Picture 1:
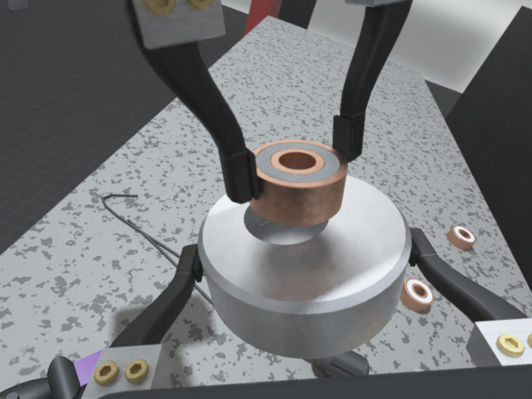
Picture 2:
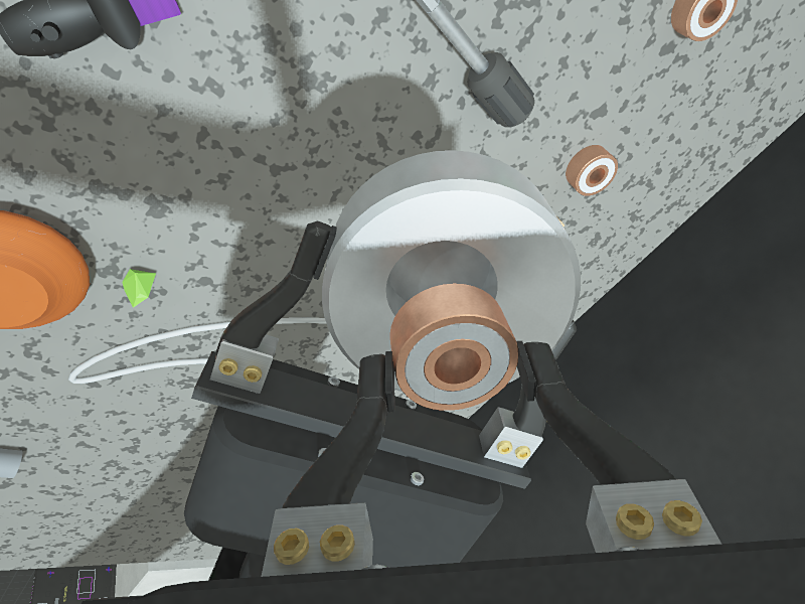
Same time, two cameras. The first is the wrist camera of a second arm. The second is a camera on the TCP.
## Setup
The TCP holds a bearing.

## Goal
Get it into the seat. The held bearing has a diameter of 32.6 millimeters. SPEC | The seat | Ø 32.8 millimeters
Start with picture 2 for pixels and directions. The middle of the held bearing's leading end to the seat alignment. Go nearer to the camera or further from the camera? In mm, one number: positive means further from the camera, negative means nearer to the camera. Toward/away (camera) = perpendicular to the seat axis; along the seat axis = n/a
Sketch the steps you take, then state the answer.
Picture 2: leading end at (447, 332), seat at (441, 291)
Picture 1: leading end at (294, 196), seat at (286, 214)
Let g be the gap along the axis, d the offset away from picture 2's camera, and s the offset to the right in picture 2
s ≈ -0.1 mm
In picture 2 it looks 11.8 mm out along the axis: 0.54 g + 0.84 d = 11.8
In picture 1 it looks 6.1 mm out along the axis: 0.78 g - 0.52 d + 0.35 s = 6.1
Solving: g = 12.1 mm, d = 6.3 mm
So: -6.3
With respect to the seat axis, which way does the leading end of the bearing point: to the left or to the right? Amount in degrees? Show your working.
Leading end at (447, 332)
10 mm back along its center line: (454, 355)
If it were straight, that would be at (450, 355)
The difference has a component of 3.5 px to the right
At about 3.78 px/mm, that's 3.5 / 3.78 = 0.9 mm
Its back end leans asin(0.9 / 10) = 5° that way, so its leading end points to the left
So: 5° left
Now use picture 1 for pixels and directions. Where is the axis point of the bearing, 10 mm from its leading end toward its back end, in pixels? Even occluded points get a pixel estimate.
(296, 171)
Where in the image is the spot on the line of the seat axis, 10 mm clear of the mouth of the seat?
(284, 193)
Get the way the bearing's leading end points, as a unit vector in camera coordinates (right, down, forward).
[-0.02, 0.82, 0.58]
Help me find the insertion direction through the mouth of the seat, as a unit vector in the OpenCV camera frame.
[0.08, 0.80, 0.60]
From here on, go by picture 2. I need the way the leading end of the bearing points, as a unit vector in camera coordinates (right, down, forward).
[-0.12, -0.57, 0.82]
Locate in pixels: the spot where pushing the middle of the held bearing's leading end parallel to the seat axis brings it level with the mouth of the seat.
(444, 308)
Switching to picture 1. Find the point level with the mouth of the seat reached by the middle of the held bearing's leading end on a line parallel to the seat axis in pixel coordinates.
(295, 223)
